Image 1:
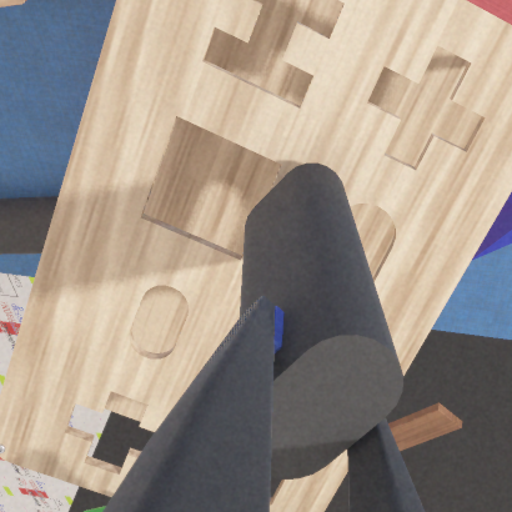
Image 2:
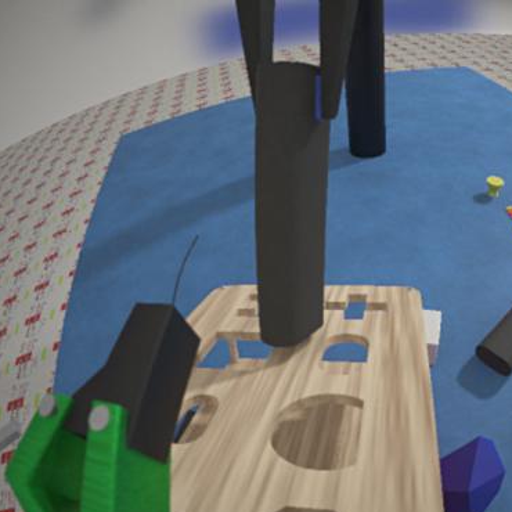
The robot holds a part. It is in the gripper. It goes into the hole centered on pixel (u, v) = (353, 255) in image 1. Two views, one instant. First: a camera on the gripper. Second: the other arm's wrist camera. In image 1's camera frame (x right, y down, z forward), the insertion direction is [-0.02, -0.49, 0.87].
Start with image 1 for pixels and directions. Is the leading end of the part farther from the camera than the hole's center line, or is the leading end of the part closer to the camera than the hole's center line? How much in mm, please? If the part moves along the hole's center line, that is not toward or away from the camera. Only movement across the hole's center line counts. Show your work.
Image 1: tip at [294, 213], hole at [353, 255]
Image 2: tip at [292, 328], hole at [344, 352]
Let g be the gap along the axis, d the offset away from image 1's camera, and s the offset to the right in image 1
s ≈ -19.1 mm
In image 1 it looks -15.4 mm out along the axis: 0.34 g + 0.93 d + 0.1 s = -15.4
In image 2 it looks 12.0 mm out along the axis: 0.86 g - 0.48 d + 0.16 s = 12.0
Solving: g = 7.8 mm, d = -17.4 mm
Final answer: 17.4 mm closer

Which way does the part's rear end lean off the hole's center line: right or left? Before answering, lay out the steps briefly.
Tip at [294, 213]
50 mm back along its center line: [301, 275]
If it were straight, that would be at [289, 269]
The difference has a component of 12.0 px right
At about 3.81 px/mm, that's 12.0 / 3.81 = 3.1 mm
Its rear end leans asin(3.1 / 50) = 4° that way, so its tip points left
Final answer: right

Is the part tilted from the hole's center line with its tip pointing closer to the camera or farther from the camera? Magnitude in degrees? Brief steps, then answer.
If it were straight, the part would be seen about 17° from end-on
It's seen about 19° from end-on
Its rear end leans 19 - 17 = 2° farther from the camera, so its tip points closer to the camera
Final answer: 2° closer

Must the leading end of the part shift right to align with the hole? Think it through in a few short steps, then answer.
Tip at [294, 213], hole at [353, 255]
Gap along the axis ≈ 7.8 mm
Pushed straight in, it lands at [295, 206]
Its miss has a component of 57.0 px left
Scale that way ≈ 2.99 px/mm
Offset = 57.0 / 2.99 = 19.1 mm
Final answer: yes

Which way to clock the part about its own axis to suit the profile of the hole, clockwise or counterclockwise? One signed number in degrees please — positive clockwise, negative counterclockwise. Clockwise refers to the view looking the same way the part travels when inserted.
-21
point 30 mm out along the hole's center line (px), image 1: [357, 288]
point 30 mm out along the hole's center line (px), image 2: [341, 290]
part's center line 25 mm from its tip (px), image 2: [291, 278]
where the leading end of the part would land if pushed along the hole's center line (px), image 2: [294, 343]

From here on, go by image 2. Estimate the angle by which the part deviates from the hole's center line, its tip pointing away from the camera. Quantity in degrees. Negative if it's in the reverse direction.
1

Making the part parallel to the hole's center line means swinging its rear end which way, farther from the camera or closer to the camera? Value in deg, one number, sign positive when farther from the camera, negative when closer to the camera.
1
